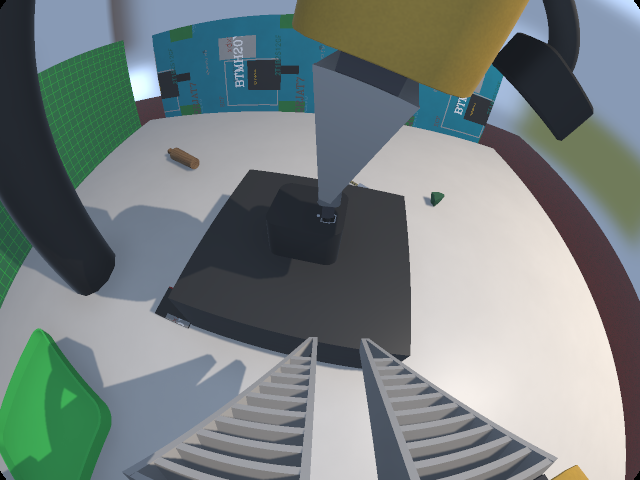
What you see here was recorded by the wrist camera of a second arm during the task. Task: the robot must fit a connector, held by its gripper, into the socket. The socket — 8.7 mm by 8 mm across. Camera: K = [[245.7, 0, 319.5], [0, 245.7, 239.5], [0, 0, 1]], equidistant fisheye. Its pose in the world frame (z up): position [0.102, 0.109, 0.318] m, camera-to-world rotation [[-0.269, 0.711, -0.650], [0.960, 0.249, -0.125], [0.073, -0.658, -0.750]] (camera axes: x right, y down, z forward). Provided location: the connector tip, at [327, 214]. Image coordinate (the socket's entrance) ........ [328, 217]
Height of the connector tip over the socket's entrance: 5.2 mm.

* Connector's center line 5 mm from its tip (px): [328, 208]
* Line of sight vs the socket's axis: 47°
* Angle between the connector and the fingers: 15°
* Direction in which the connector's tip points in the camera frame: [-0.05, 0.66, 0.75]
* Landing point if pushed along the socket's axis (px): [327, 220]
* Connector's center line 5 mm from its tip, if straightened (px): [328, 208]
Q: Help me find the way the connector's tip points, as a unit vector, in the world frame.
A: [0.00, 0.03, -1.00]
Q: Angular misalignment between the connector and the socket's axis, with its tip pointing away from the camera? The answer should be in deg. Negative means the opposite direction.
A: 0
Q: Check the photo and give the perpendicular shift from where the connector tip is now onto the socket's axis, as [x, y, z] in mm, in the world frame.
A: [-2.6, 0.3, 0.0]
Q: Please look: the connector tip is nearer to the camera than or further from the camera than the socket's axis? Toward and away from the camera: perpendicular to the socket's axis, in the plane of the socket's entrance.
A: Nearer
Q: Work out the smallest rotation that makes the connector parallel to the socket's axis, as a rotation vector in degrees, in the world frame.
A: [-1, 0, 0]
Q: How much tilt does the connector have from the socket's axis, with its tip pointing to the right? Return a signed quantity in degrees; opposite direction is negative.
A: +1
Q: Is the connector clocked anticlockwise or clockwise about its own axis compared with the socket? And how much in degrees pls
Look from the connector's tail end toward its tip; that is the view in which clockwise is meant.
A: Hard to tell from this view: somewhere between 2° anticlockwise and 30° anticlockwise. A closer look or another angle would help.
